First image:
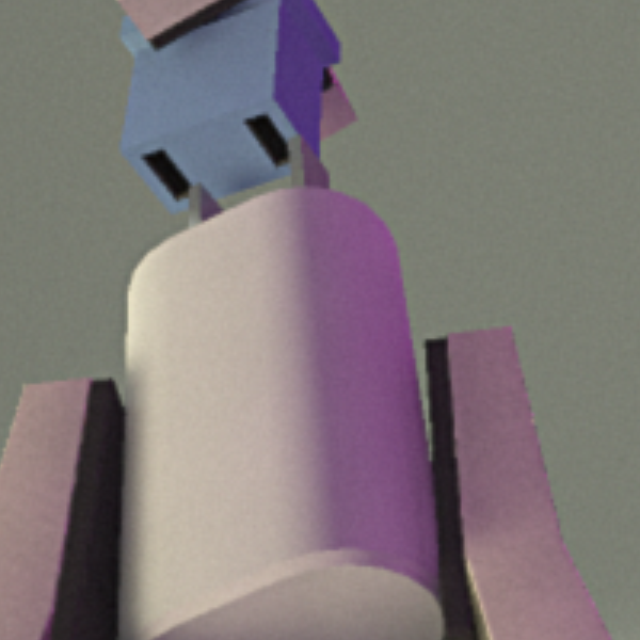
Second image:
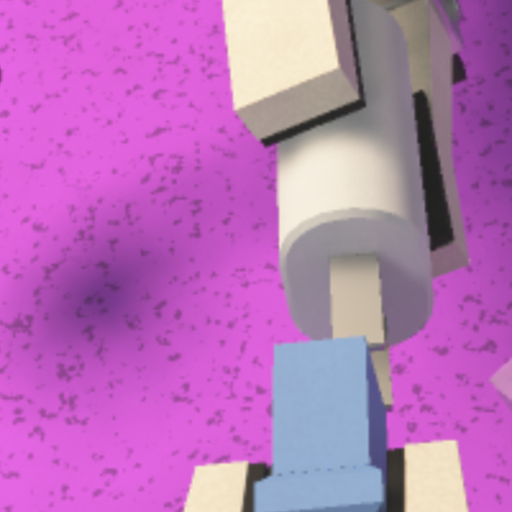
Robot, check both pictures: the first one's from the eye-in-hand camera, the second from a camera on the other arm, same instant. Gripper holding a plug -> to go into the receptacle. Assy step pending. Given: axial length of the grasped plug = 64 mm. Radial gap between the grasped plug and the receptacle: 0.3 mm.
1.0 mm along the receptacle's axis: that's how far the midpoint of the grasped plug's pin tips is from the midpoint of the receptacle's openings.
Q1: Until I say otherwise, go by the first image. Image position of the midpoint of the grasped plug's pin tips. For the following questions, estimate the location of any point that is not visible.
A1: [258, 177]
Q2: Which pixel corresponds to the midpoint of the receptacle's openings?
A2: [220, 158]
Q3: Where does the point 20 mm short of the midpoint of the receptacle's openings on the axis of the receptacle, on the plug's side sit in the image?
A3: [206, 290]
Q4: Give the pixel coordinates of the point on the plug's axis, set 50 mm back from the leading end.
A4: [280, 524]
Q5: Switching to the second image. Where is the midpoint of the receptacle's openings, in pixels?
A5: [333, 380]
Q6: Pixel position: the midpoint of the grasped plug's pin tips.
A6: [364, 382]
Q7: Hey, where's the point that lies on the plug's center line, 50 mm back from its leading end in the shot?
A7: [349, 127]
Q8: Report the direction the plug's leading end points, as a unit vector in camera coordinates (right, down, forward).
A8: [0.14, 0.78, -0.61]
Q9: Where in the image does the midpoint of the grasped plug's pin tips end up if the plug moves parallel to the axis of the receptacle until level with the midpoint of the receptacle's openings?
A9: [364, 389]
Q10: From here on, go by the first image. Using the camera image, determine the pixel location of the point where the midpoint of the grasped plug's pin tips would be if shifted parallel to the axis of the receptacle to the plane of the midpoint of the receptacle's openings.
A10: [259, 171]
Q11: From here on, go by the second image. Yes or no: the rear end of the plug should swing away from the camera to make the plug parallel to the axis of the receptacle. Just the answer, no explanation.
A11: no
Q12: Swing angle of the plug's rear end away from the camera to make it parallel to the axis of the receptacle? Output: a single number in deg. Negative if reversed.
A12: -7.4
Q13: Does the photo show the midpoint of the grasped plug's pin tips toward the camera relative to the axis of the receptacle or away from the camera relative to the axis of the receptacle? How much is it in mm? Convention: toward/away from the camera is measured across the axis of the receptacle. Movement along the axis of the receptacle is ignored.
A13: away, 2.4 mm
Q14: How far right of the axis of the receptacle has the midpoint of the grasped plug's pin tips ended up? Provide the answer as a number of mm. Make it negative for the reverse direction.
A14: 4.0
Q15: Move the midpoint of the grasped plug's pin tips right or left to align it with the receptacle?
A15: left
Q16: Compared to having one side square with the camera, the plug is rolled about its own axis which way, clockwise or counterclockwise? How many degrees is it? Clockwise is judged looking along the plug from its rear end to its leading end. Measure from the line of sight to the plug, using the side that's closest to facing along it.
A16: clockwise, 3.6°
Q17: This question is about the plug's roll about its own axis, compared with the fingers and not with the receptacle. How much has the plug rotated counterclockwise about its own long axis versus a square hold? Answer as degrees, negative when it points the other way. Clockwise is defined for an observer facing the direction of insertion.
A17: 20.6
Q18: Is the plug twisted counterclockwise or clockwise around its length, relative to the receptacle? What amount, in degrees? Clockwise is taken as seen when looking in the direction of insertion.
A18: counterclockwise, 3.1°
